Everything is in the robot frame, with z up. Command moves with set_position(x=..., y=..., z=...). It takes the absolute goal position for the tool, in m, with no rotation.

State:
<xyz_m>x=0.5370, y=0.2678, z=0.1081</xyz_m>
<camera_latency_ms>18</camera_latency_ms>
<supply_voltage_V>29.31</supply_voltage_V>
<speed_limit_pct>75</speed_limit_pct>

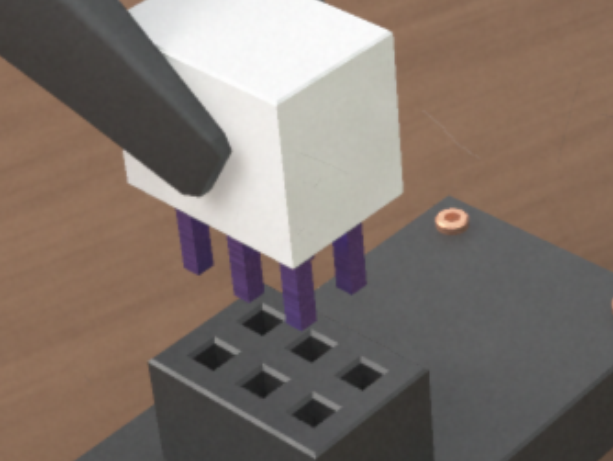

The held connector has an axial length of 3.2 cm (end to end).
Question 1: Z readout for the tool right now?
0.1081 m

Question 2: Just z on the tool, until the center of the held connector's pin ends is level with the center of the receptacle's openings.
set_position(x=0.5370, y=0.2678, z=0.0951)
